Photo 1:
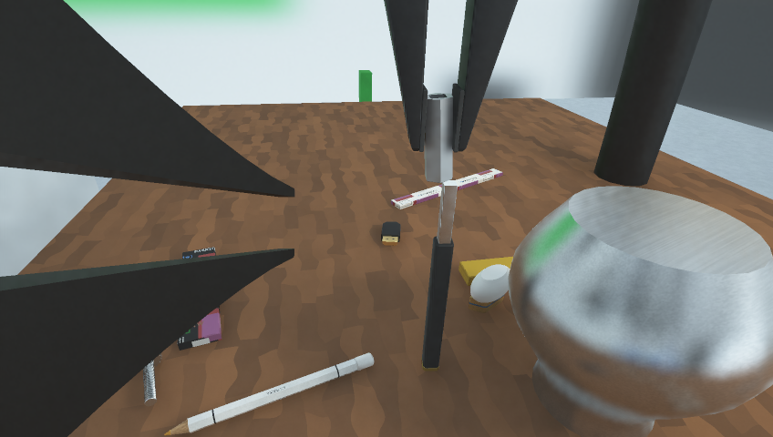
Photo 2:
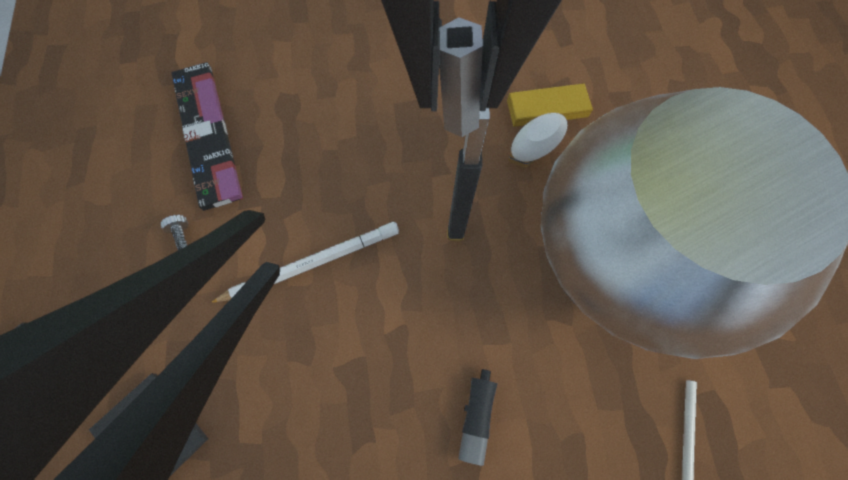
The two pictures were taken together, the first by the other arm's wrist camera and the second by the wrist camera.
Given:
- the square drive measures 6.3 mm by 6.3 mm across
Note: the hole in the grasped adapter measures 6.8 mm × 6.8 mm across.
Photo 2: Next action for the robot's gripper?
Tilt the grasped adapter's back end 5° right, pivoting on its lower end. Move the grasped adapter 5.8 mm right and 9.6 mm farther from the camera. Then slide it straight on.
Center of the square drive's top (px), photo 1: (449, 183)
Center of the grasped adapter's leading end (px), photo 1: (438, 177)
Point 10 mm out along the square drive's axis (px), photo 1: (452, 163)
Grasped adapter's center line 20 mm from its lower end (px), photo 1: (438, 134)
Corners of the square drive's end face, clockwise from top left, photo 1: (442, 180), (455, 180), (457, 185), (444, 185)
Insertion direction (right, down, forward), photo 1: [-0.02, 0.87, 0.49]
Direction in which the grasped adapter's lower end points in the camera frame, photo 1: [0.07, 0.87, 0.48]
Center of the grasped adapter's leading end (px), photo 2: (461, 120)
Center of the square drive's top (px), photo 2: (480, 111)
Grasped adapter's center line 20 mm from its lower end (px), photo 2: (460, 79)
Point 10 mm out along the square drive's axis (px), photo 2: (483, 92)
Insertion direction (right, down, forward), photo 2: [0.00, 0.33, 0.94]
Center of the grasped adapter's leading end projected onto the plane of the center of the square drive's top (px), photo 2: (459, 131)
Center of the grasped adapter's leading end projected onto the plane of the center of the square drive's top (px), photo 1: (437, 190)
